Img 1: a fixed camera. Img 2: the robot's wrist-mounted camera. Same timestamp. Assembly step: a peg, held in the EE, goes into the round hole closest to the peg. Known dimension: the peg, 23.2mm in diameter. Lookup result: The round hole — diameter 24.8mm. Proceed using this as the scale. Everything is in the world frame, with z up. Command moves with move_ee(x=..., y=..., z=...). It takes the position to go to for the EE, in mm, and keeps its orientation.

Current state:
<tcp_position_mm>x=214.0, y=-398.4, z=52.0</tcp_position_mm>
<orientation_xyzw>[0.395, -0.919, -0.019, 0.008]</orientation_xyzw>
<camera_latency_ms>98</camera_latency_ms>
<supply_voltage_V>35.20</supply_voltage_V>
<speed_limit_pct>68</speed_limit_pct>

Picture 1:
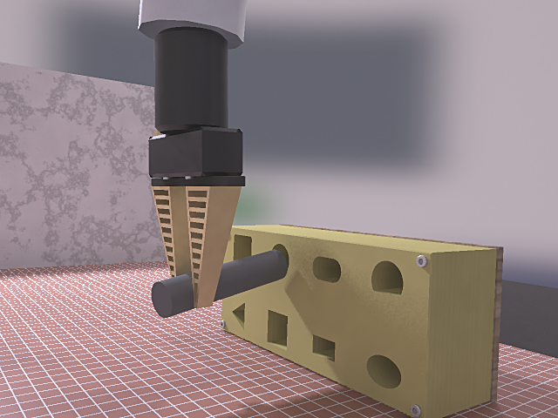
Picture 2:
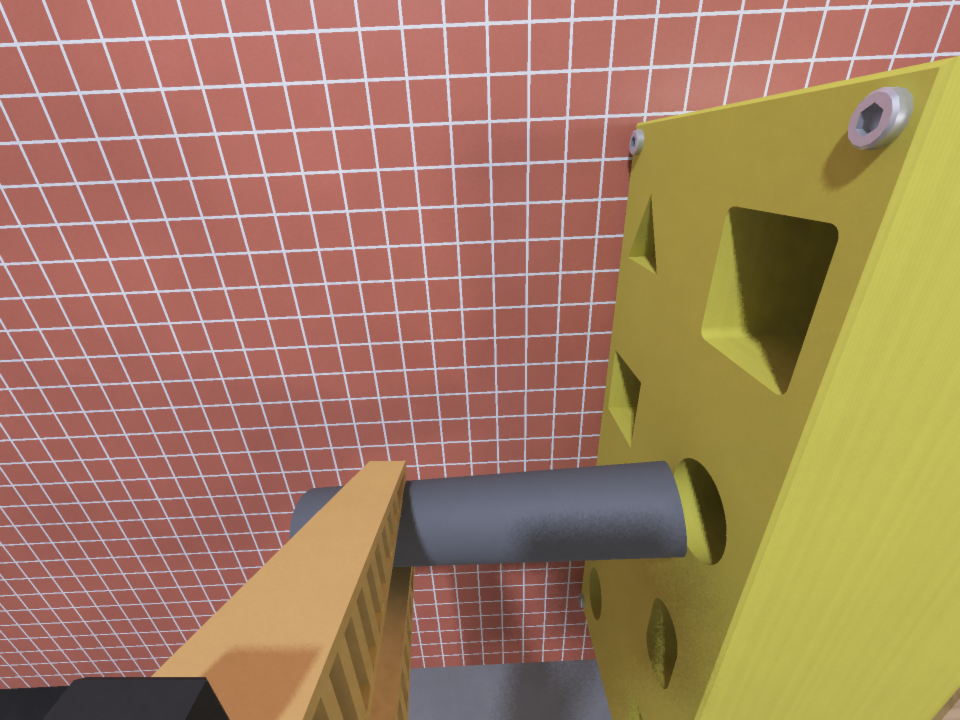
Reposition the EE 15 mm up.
move_ee(x=214.0, y=-398.4, z=67.0)
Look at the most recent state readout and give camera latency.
98 ms
